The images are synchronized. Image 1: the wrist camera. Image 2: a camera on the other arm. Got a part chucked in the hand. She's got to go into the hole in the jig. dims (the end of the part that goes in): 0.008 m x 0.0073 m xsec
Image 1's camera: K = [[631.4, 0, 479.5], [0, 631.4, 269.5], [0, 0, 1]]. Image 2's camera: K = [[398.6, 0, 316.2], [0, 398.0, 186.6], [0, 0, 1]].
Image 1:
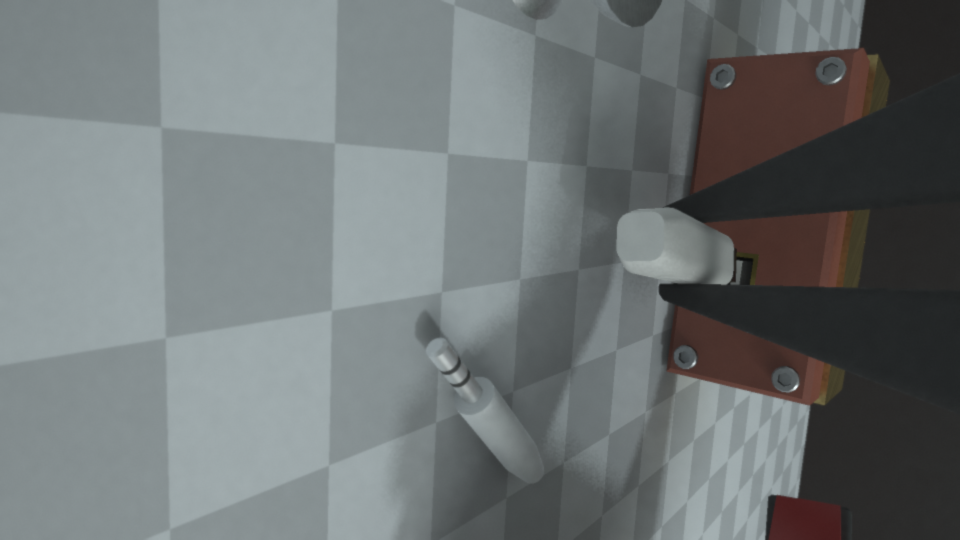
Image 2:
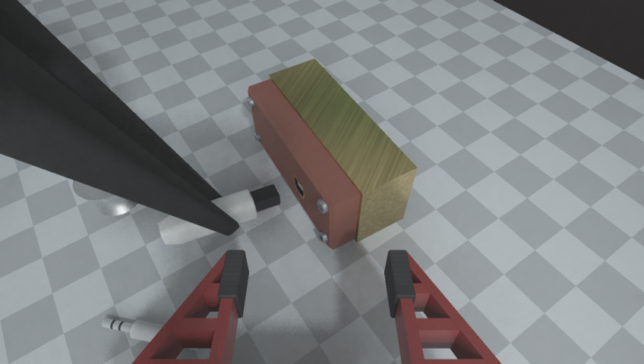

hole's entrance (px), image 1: [735, 273]
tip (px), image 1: [720, 265]
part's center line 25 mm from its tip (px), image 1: [689, 254]
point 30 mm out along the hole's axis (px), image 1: [694, 273]
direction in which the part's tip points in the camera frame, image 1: [0.57, 0.09, 0.81]
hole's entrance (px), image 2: [299, 187]
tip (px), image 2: [277, 194]
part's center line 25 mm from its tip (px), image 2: [225, 212]
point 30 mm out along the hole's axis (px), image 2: [239, 214]
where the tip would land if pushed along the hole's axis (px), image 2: [297, 185]
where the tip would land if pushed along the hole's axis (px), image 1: [733, 265]

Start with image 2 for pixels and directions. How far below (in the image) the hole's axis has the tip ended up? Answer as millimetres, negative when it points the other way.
-1.1

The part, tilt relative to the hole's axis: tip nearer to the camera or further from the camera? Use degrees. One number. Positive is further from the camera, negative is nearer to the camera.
-1.5

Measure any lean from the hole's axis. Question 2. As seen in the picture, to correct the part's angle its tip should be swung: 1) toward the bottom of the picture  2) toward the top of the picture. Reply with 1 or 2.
2

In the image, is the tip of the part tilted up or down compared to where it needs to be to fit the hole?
down

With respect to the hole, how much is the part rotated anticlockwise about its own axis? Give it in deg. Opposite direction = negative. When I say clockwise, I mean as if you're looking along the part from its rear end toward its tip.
7.6

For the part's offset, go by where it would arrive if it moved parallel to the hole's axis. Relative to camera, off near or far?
Far

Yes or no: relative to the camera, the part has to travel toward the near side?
Yes

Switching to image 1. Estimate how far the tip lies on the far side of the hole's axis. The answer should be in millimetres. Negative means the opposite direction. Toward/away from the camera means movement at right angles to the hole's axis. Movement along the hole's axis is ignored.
0.4
